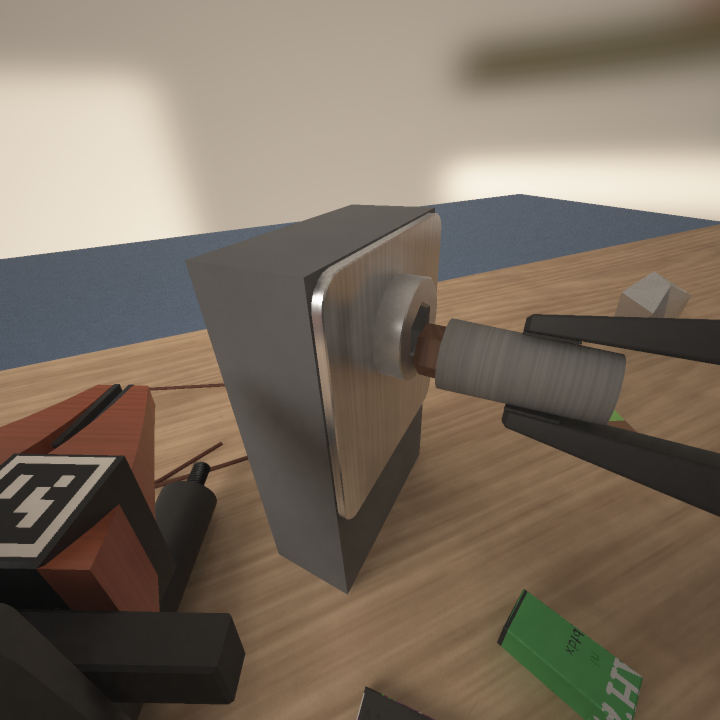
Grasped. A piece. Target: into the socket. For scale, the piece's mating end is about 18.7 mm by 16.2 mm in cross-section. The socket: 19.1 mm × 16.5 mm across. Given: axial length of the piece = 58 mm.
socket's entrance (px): (420, 330)
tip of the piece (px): (421, 348)
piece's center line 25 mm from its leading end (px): (494, 364)
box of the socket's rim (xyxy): [411, 305, 429, 353]
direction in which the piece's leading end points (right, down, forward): [-0.88, -0.22, 0.43]
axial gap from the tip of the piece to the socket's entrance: 0.8 mm
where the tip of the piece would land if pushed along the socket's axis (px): (419, 348)
